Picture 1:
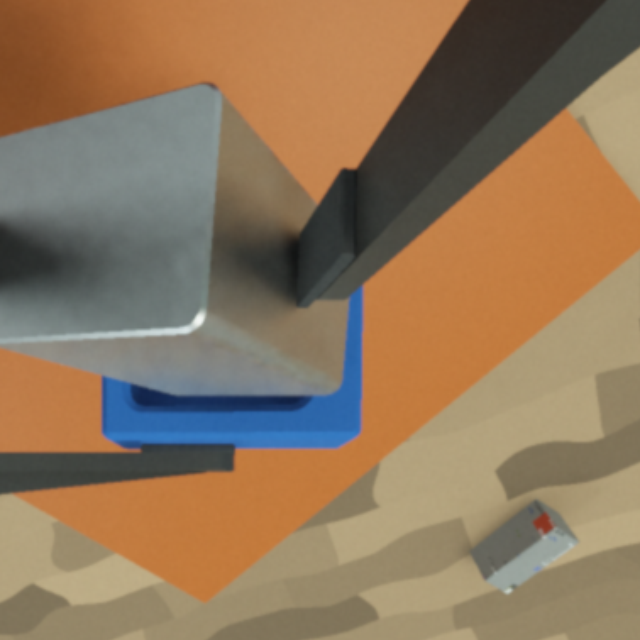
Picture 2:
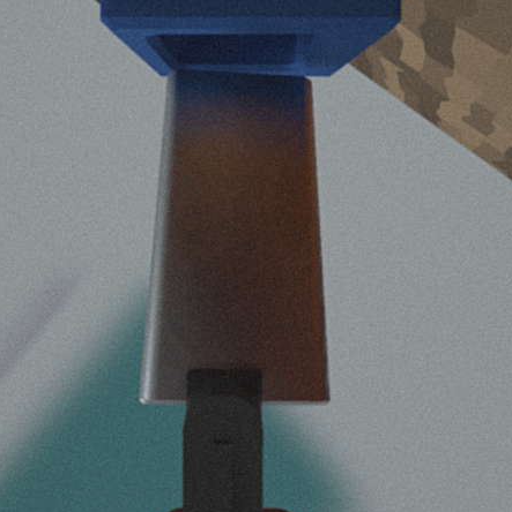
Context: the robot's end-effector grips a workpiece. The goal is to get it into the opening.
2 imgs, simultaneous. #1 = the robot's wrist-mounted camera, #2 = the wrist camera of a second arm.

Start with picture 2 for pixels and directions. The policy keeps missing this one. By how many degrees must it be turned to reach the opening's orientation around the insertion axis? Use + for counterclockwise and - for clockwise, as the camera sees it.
4°
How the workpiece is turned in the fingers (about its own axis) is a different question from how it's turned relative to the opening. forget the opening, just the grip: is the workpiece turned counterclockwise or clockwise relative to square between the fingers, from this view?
clockwise
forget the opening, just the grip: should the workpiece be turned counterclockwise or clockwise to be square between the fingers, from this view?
counterclockwise
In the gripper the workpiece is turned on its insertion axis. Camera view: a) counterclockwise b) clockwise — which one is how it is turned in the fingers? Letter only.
b
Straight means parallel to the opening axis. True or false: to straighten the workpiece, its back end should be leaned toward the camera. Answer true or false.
false
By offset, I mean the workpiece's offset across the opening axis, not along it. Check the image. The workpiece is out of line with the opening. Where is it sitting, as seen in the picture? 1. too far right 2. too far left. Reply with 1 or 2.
2
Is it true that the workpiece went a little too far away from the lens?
Yes
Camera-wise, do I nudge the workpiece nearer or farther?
nearer
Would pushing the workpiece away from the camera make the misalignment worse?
Yes
